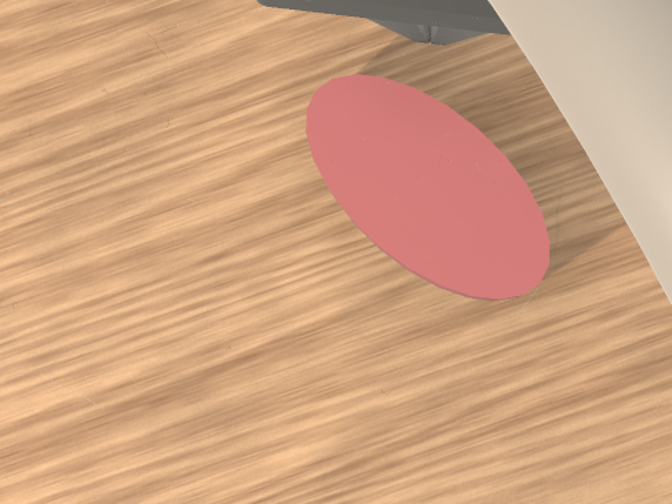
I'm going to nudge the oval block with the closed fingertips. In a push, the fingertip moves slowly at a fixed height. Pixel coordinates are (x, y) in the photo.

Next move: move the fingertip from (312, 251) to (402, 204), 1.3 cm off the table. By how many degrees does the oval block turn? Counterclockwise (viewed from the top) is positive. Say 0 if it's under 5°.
0
